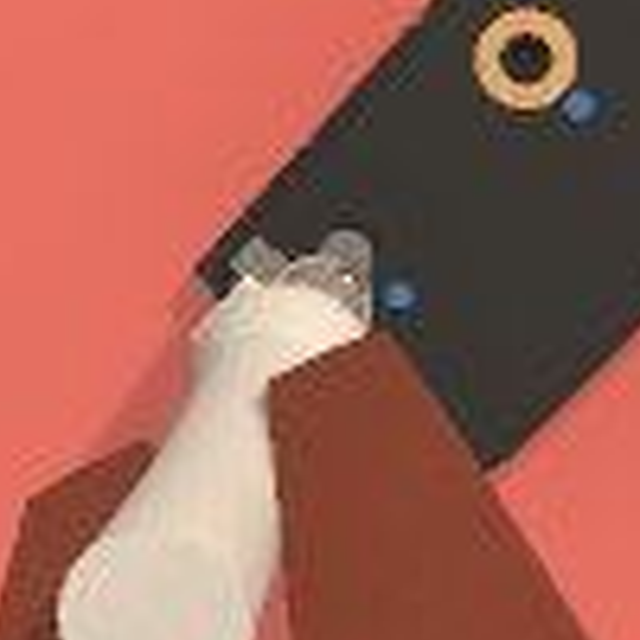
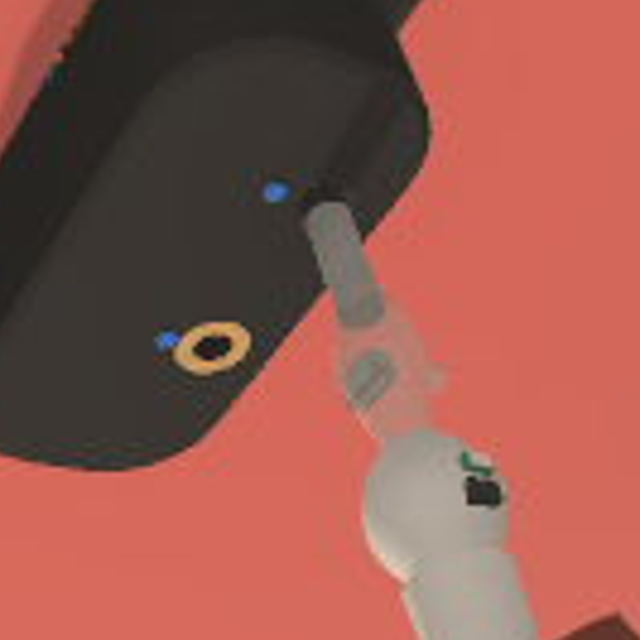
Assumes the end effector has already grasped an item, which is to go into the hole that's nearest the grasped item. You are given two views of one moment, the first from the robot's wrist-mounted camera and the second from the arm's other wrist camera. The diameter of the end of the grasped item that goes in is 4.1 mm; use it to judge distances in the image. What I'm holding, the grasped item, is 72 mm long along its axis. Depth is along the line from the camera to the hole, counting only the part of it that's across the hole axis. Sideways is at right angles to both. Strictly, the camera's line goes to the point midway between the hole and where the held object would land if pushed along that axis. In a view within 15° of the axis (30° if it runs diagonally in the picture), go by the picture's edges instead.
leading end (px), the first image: [346, 255]
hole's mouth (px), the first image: [349, 250]
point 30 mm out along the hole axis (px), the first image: [293, 356]
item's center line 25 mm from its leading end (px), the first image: [301, 342]
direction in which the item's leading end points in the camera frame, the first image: [0.25, -0.20, 0.95]
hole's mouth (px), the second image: [322, 204]
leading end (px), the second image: [327, 217]
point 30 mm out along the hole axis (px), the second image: [419, 471]
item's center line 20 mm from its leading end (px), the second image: [389, 390]
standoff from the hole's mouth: 1.6 mm
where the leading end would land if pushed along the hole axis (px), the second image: [322, 204]
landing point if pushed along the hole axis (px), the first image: [349, 250]
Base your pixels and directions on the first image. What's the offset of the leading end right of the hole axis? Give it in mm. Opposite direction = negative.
0.0
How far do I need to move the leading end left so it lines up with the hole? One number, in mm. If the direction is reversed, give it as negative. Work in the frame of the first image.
0.0
